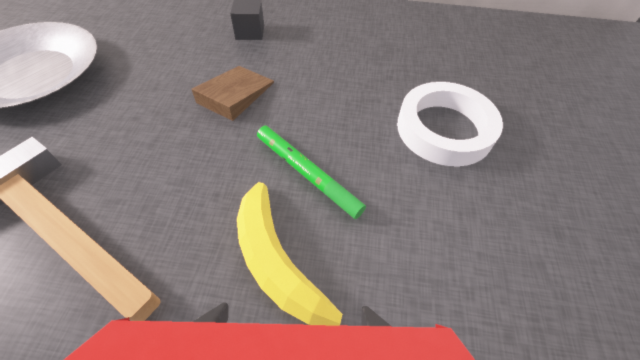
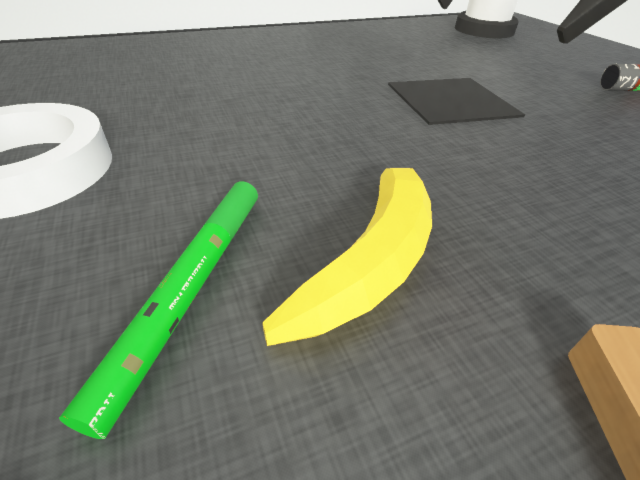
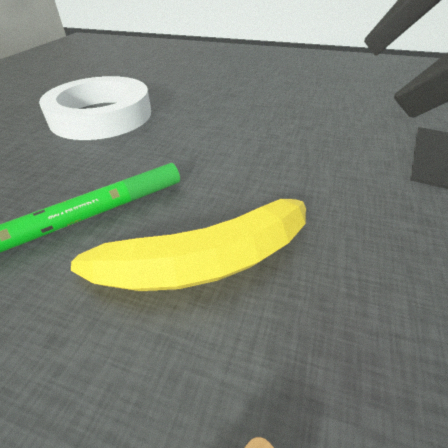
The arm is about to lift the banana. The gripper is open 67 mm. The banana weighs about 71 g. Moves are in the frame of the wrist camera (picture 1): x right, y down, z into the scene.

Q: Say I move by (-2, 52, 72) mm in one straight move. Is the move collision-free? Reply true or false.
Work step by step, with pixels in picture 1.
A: Path of the gripper's tip: (295, 313) to (299, 346)
Height above the table: 102 mm to 13 mm
Nothing is in the way.
Answer: true
